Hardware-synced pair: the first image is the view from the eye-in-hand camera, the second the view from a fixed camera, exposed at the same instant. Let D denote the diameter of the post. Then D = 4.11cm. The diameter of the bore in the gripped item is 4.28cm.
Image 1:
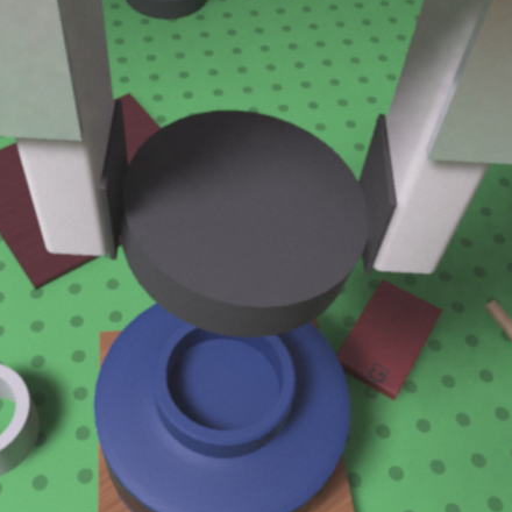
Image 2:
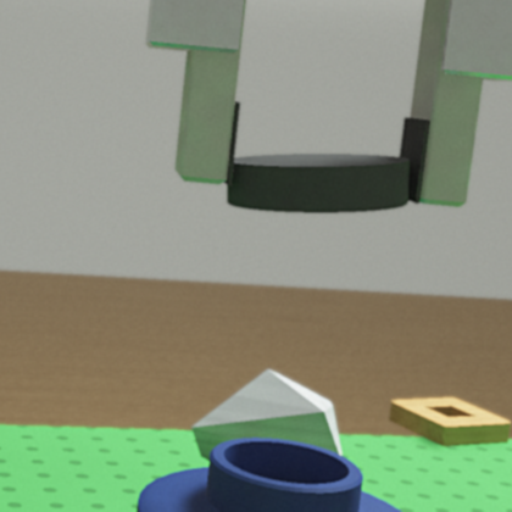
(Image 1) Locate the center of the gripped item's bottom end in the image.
(237, 233)
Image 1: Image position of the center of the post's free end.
(224, 373)
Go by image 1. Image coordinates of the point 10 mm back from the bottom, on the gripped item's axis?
(246, 203)
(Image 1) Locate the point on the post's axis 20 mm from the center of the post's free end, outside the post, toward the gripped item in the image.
(228, 340)
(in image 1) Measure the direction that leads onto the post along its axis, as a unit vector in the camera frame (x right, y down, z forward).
[-0.03, 0.58, 0.81]
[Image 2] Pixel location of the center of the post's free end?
(286, 461)
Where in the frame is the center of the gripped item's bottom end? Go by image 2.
(316, 202)
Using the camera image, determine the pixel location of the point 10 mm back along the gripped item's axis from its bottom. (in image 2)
(316, 164)
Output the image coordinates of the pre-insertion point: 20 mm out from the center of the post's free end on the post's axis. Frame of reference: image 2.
(294, 389)
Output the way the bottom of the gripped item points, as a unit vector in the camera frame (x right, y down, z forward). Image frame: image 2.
[0.02, 0.99, 0.12]
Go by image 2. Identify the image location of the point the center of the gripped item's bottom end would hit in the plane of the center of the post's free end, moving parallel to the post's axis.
(285, 459)
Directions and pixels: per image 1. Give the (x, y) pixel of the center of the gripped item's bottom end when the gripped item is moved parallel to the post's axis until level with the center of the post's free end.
(223, 380)
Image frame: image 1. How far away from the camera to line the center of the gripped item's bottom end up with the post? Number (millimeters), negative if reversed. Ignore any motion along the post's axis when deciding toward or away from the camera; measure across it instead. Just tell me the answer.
2
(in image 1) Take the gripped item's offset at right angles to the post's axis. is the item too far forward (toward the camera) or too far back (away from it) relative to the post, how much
too far forward, 2 mm
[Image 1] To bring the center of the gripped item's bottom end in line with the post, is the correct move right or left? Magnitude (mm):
0 mm
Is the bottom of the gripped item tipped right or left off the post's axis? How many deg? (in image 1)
left, 6.3 degrees
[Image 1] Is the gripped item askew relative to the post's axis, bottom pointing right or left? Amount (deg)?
left, 6.3 degrees
